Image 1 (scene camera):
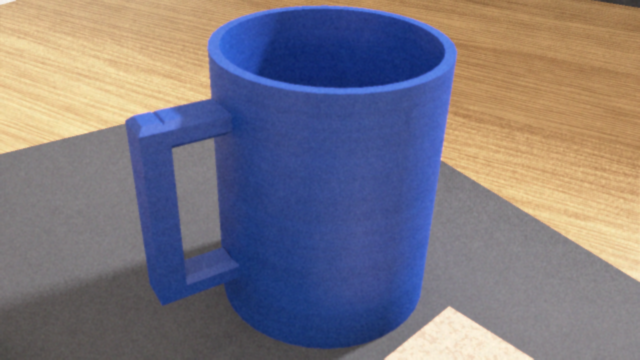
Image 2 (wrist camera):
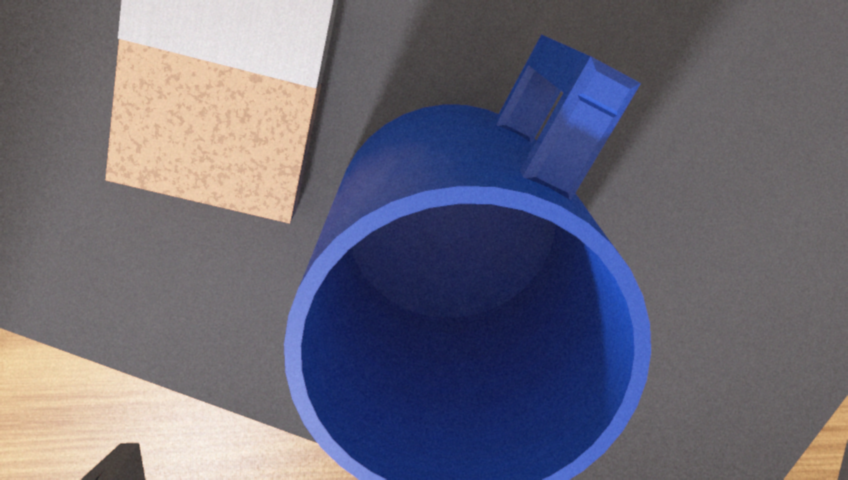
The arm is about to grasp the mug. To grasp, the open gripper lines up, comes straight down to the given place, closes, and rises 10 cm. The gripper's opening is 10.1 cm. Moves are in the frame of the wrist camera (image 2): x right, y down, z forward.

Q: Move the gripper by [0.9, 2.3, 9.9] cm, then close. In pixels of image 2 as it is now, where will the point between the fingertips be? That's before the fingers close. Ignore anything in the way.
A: [488, 432]

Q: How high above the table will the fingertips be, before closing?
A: 5.9 cm

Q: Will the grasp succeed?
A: No

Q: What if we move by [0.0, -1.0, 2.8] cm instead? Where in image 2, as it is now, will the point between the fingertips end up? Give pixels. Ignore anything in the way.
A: [477, 359]

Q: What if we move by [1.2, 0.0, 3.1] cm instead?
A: [539, 409]
